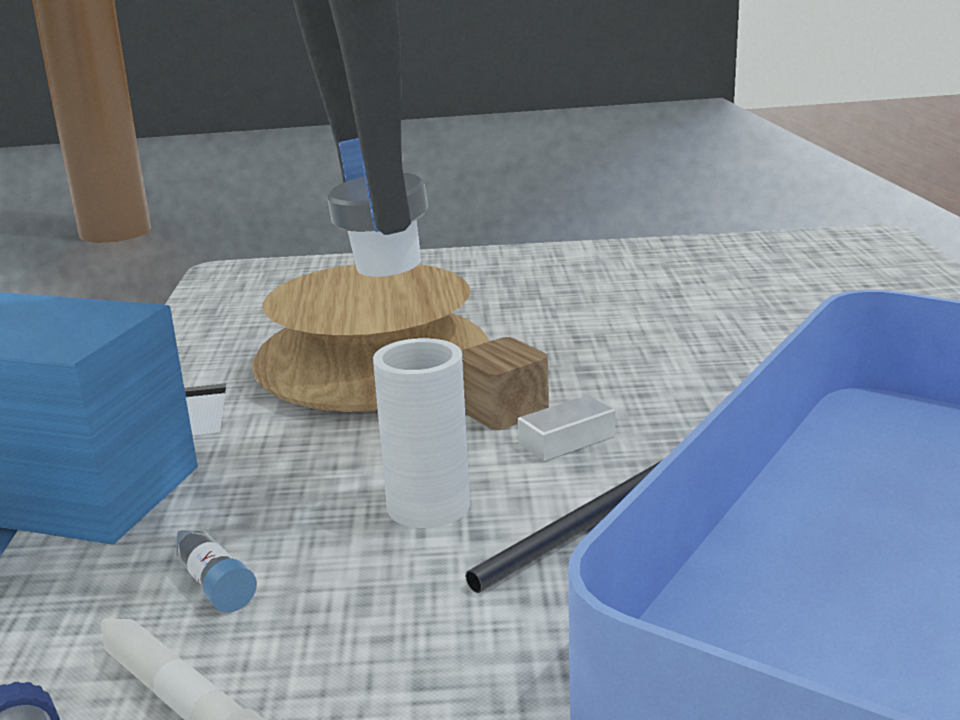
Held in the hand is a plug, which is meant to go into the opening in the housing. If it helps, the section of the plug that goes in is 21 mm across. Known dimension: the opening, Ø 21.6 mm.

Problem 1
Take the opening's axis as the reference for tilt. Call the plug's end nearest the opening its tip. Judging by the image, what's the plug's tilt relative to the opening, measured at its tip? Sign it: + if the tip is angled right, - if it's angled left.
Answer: 5°
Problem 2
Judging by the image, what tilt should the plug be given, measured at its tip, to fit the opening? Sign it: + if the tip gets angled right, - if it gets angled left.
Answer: -5°
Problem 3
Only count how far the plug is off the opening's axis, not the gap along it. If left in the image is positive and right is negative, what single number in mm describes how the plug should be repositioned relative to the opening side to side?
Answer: -7 mm
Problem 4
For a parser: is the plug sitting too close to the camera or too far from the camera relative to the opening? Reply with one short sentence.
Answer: It is too far from the camera.
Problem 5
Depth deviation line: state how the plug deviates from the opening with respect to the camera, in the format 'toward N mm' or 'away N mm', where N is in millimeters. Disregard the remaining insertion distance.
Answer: away 15 mm
